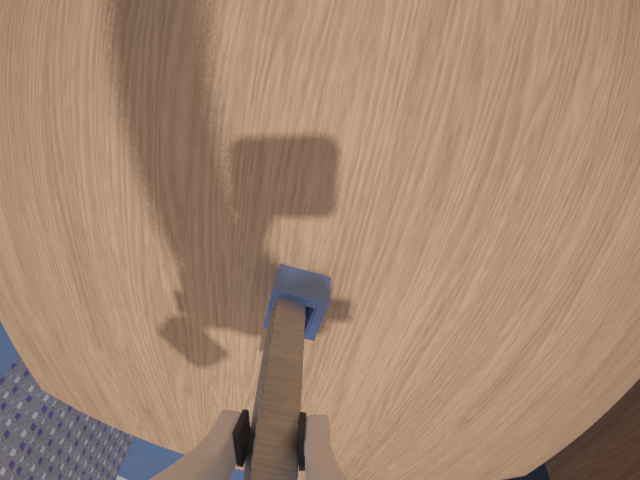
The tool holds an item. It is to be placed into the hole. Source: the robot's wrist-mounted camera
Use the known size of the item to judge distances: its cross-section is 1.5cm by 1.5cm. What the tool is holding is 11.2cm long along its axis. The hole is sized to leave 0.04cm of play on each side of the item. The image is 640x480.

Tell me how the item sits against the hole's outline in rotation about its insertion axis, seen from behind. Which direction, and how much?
Clockwise, 5 degrees

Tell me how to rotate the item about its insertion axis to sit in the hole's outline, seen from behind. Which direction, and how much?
Counterclockwise, 5 degrees

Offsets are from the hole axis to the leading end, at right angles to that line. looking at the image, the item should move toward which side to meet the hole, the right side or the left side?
the right side

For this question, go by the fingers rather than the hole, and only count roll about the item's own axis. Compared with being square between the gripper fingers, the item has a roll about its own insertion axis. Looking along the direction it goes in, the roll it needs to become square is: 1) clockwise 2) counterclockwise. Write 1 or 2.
2

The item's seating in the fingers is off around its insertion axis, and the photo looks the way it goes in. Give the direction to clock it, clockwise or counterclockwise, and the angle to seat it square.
counterclockwise, 20°

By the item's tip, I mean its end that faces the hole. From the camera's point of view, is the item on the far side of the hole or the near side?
The near side

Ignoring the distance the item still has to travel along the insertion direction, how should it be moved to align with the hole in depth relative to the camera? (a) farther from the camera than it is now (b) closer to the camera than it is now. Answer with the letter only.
a

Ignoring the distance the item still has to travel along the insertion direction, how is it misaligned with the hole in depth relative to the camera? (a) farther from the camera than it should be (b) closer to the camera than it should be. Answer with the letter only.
b

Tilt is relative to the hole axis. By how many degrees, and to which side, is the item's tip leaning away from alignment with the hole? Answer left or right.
4 degrees, left

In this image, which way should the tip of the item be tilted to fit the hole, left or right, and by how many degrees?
Right, 4 degrees

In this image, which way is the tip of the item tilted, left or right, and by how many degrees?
Left, 4 degrees
